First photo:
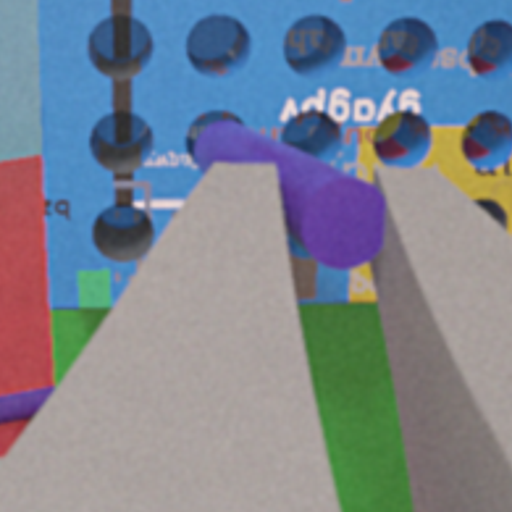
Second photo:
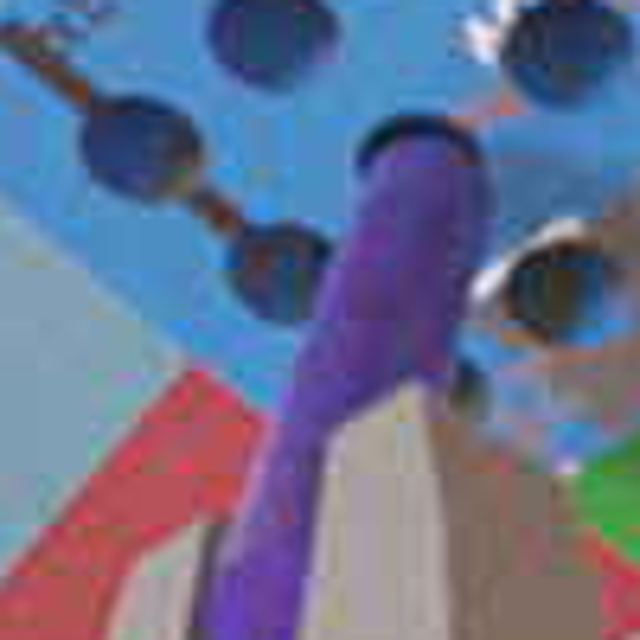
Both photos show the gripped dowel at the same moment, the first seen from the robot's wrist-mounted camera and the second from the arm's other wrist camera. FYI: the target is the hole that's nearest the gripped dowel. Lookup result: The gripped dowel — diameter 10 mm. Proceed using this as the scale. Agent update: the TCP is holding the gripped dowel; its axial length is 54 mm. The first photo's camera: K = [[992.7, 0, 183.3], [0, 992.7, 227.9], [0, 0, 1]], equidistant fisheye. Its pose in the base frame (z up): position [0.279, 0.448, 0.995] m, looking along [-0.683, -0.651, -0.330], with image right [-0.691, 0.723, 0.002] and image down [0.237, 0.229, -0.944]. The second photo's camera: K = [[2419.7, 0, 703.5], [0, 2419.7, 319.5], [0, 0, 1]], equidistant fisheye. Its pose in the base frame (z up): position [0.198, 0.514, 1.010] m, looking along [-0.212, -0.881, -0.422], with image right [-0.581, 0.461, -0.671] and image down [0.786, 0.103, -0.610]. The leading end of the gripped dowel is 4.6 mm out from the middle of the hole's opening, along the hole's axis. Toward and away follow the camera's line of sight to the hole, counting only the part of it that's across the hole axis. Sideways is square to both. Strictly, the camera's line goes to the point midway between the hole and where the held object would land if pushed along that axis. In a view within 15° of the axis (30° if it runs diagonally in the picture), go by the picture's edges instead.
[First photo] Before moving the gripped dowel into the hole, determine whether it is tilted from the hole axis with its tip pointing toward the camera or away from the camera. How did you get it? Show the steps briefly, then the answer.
Tip at [225, 152]
50 mm back along its center line: [334, 216]
If it were straight, that would be at [272, 270]
The difference has a component of 24.5 px toward the camera
At about 8.51 px/mm, that's 24.5 / 8.51 = 2.9 mm
Its rear end leans asin(2.9 / 50) = 3° that way, so its tip points away from the camera
Answer: Away

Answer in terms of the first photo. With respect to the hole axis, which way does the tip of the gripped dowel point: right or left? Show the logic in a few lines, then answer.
Tip at [225, 152]
50 mm back along its center line: [334, 216]
If it were straight, that would be at [272, 270]
The difference has a component of 77.0 px right
At about 9.19 px/mm, that's 77.0 / 9.19 = 8.4 mm
Its rear end leans asin(8.4 / 50) = 10° that way, so its tip points left
Answer: Left

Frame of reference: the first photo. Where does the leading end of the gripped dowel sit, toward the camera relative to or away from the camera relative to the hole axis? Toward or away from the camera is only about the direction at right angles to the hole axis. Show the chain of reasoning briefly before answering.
The first photo: tip at [225, 152], hole at [217, 141]
The second photo: tip at [427, 203], hole at [423, 169]
Let g be the gap along the axis, d the offset away from the first photo's camera, and s the offset to the right in the first photo
s ≈ 0.5 mm
In the first photo it looks 2.0 mm out along the axis: 0.26 g + 0.96 d - 0.01 s = 2.0
In the second photo it looks 2.3 mm out along the axis: 0.58 g + 0.14 d - 0.8 s = 2.3
Solving: g = 4.4 mm, d = 0.9 mm
Answer: Away

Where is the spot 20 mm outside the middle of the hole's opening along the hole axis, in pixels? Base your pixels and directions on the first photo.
[230, 175]

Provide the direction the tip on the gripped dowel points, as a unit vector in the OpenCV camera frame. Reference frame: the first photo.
[-0.20, -0.21, 0.96]

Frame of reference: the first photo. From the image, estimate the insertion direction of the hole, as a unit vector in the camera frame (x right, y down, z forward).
[-0.06, -0.33, 0.94]

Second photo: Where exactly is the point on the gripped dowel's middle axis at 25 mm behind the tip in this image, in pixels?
[375, 366]

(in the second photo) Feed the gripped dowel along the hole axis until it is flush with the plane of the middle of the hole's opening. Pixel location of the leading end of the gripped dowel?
[436, 168]

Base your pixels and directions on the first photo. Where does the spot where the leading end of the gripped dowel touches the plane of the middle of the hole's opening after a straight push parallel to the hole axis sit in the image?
[222, 144]

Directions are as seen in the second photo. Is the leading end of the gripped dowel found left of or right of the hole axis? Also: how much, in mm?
Right, 1.0 mm
